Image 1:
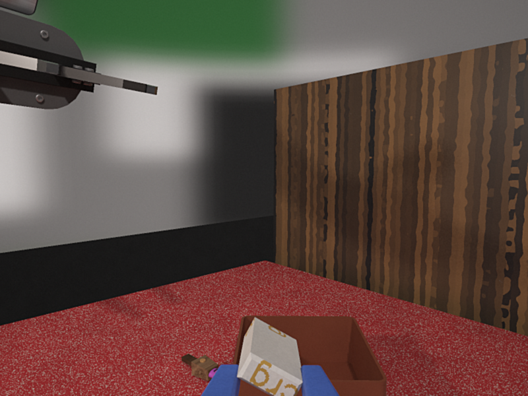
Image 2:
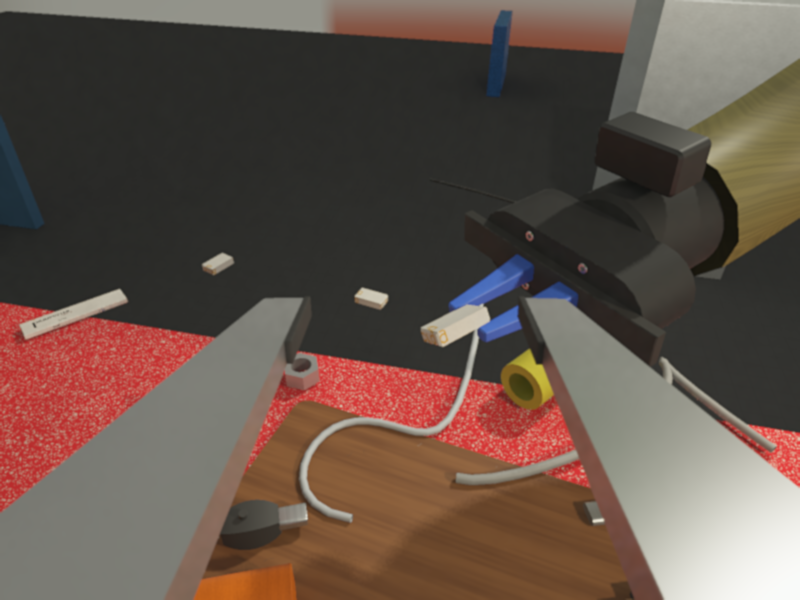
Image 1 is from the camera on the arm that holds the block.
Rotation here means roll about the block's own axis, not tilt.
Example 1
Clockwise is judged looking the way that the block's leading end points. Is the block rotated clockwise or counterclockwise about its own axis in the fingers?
clockwise
